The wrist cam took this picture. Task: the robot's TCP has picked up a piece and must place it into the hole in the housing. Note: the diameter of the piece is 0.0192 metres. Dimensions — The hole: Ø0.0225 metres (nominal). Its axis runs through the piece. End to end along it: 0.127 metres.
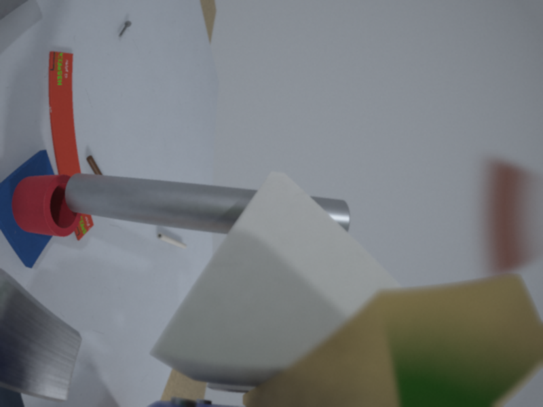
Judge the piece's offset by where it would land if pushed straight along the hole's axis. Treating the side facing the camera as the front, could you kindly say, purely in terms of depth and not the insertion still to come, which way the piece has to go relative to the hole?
Toward the front
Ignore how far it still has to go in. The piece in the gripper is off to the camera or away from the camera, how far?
Away from the camera, 2.4 mm.
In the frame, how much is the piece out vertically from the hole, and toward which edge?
6.6 mm, toward the top edge
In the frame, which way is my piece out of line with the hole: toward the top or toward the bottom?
top
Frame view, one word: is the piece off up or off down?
up
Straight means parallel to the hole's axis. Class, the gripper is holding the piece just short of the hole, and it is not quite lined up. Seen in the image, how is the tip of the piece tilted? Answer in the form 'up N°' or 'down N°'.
up 4.9°
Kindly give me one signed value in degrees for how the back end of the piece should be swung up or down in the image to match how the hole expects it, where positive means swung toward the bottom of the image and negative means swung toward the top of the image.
-4.9°
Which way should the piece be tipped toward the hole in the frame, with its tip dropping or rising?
dropping
